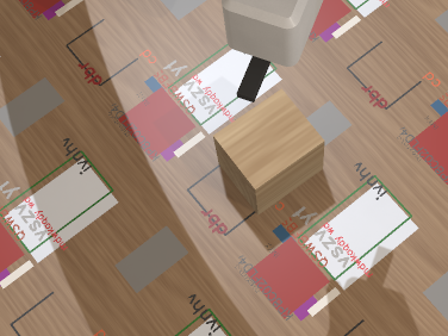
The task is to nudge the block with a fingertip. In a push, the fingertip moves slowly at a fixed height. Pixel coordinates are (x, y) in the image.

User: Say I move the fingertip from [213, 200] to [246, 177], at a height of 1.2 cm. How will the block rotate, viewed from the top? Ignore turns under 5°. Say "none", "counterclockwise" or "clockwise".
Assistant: none
